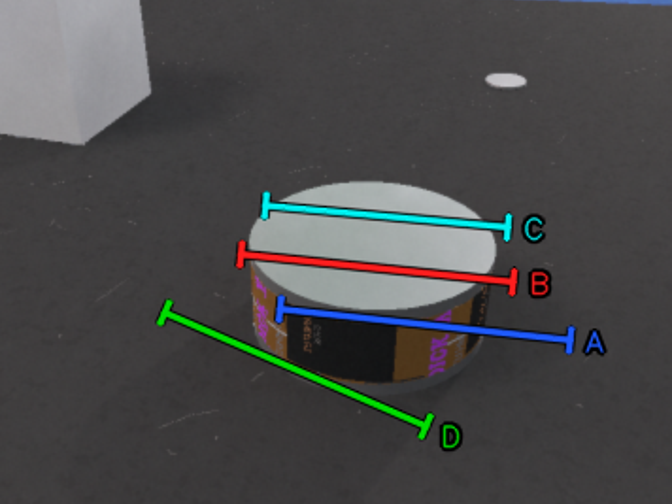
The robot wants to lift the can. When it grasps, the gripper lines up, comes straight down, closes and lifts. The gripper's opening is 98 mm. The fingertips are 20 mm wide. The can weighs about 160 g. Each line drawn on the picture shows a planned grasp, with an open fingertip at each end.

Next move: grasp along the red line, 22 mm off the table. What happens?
It's held firmly, and lifts cleanly.
